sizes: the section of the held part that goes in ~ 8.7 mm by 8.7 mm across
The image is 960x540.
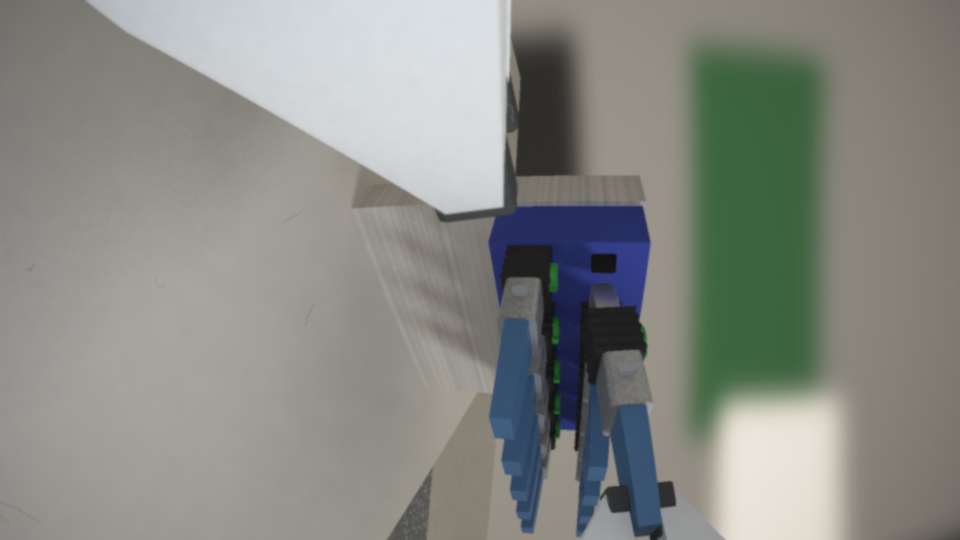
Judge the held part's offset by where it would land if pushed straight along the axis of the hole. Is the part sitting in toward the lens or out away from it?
out
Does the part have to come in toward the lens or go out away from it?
in
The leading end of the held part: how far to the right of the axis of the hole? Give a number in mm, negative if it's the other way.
-1.6
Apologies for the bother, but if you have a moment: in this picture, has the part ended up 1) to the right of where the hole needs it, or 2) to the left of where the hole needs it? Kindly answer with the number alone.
2
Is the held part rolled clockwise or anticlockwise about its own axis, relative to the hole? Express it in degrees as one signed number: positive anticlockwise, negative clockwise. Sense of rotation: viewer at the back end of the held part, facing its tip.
-4
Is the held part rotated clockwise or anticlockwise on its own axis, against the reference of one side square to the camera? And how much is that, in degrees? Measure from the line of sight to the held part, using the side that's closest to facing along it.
16° clockwise
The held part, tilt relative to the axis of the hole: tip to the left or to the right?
Left
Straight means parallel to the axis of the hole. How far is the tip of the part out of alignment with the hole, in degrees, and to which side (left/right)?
8 degrees, left
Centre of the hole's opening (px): [603, 263]
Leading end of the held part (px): [600, 288]
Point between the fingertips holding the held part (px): [636, 489]
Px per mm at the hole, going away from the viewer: 2.1
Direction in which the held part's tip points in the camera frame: [0.04, -0.65, 0.76]
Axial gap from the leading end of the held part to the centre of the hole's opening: 8.1 mm
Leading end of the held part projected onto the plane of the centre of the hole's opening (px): [599, 273]
